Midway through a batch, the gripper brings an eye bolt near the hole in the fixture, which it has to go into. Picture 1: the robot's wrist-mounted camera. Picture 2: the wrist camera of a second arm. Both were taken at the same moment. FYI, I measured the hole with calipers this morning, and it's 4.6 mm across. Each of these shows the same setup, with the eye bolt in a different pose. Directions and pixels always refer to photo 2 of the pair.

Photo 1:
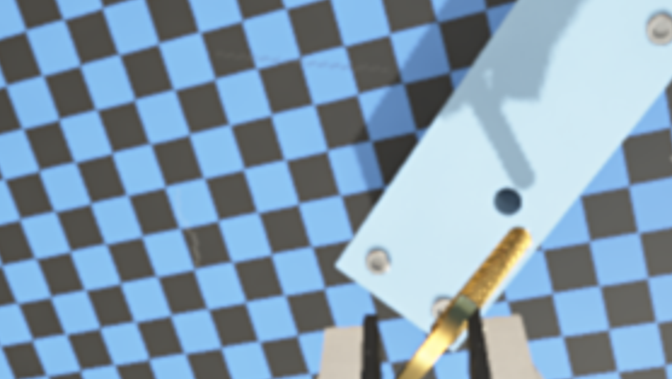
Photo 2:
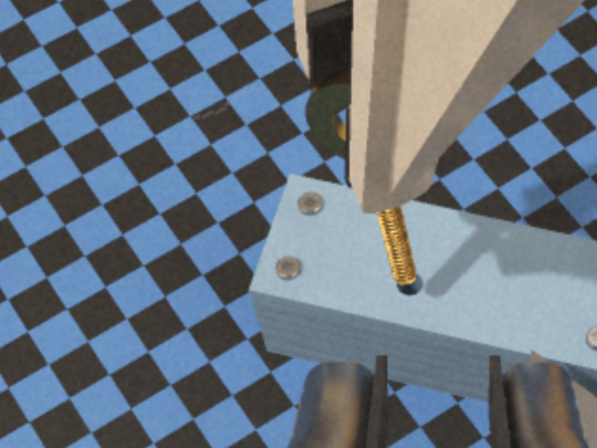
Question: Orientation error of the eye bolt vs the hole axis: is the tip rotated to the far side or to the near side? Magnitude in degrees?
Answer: 6.3° to the near side
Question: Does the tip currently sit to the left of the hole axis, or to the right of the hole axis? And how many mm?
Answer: 0.7 mm left
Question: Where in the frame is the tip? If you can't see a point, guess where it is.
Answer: (405, 276)
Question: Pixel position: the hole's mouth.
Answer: (409, 283)

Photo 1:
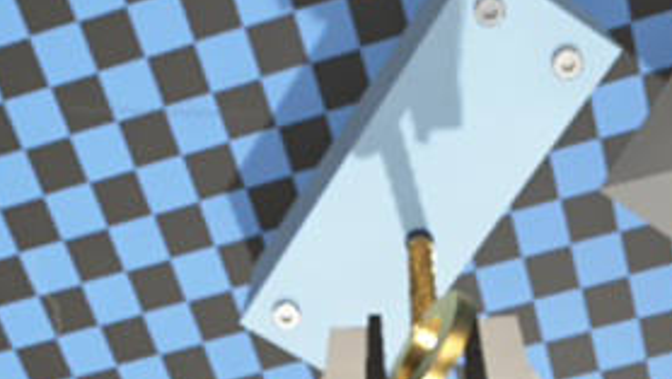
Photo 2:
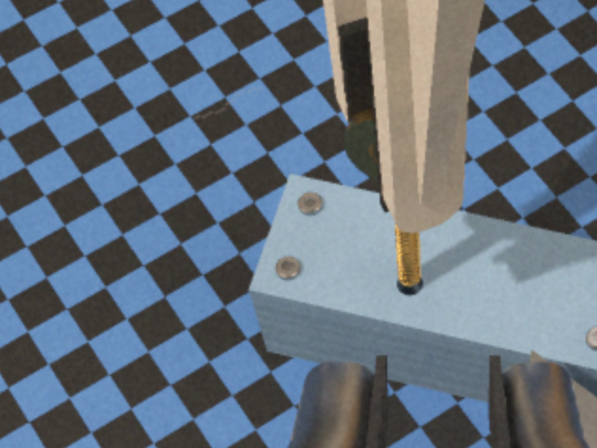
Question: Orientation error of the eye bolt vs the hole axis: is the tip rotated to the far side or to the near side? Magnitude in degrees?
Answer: 0.0°
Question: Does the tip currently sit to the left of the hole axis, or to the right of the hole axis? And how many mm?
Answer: 0.0 mm
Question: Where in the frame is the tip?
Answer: (409, 276)
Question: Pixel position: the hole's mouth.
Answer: (409, 283)

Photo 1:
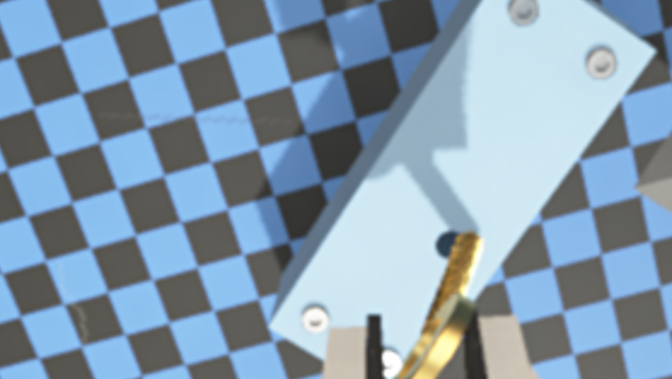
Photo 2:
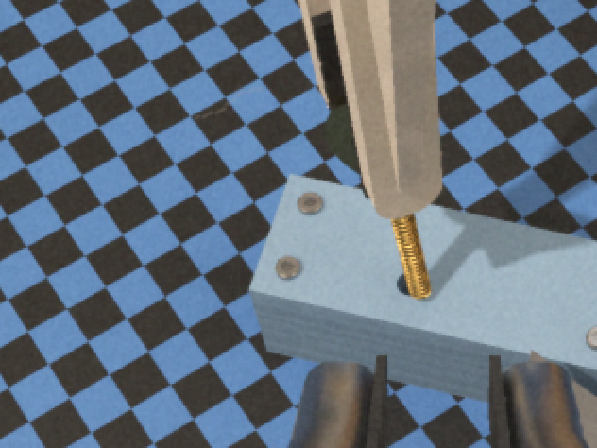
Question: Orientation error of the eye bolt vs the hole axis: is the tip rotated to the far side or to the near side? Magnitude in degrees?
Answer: 9.0° to the near side
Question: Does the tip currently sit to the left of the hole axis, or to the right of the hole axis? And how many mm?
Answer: 1.8 mm right
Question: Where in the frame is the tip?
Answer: (420, 291)
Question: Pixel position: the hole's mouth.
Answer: (409, 283)

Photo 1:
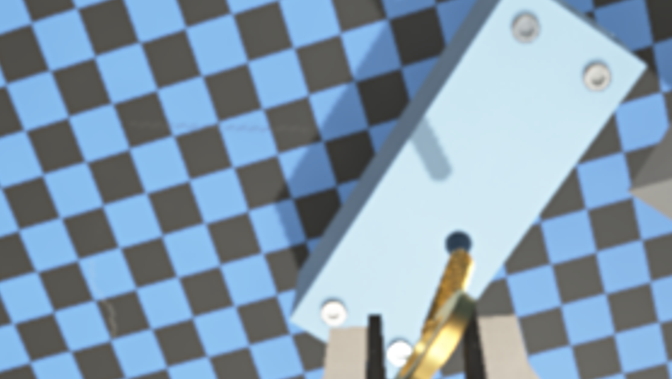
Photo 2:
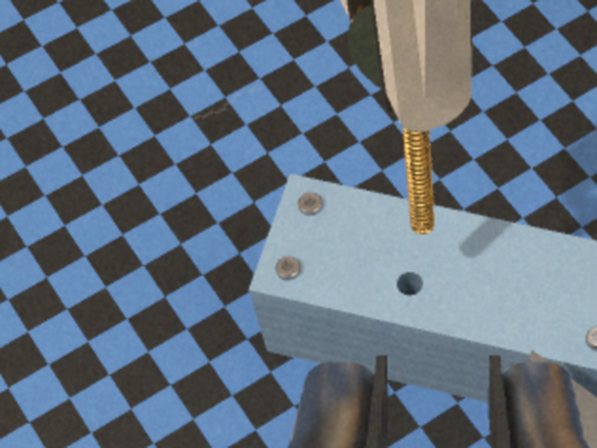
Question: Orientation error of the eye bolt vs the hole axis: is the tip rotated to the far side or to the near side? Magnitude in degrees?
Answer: 9.0° to the near side
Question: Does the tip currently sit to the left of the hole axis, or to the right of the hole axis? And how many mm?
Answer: 2.5 mm right
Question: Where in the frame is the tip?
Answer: (422, 226)
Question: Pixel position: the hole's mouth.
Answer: (409, 283)
